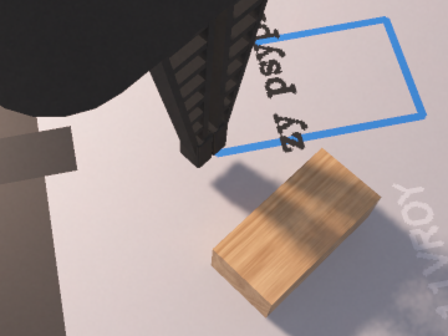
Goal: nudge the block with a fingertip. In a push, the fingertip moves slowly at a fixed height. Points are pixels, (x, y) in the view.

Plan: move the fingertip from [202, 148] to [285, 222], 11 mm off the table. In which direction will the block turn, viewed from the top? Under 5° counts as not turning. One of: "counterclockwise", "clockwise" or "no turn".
no turn
